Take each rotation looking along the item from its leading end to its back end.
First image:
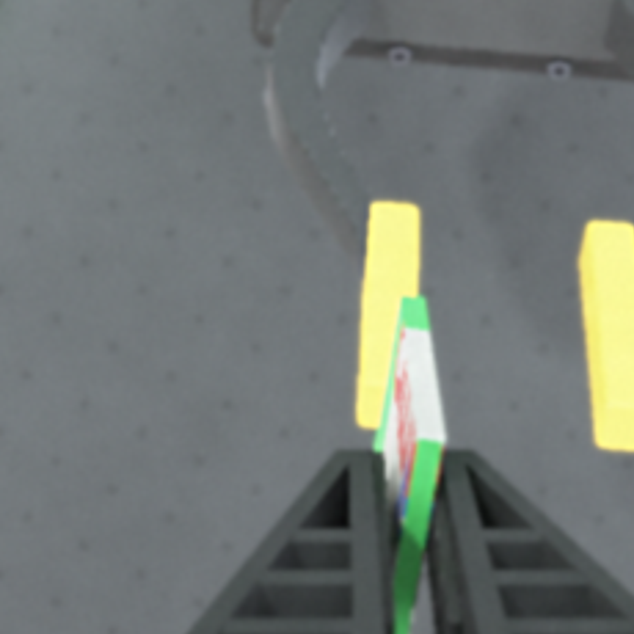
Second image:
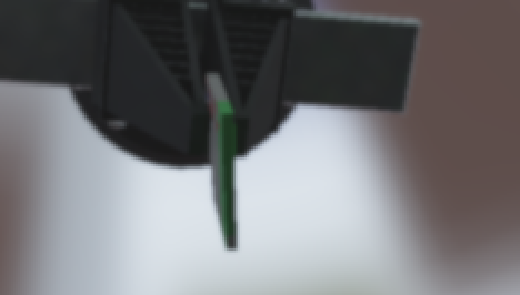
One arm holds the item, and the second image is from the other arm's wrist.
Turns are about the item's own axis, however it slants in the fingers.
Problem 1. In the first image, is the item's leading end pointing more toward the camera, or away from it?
away
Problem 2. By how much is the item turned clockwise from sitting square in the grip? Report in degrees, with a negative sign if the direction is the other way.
-9
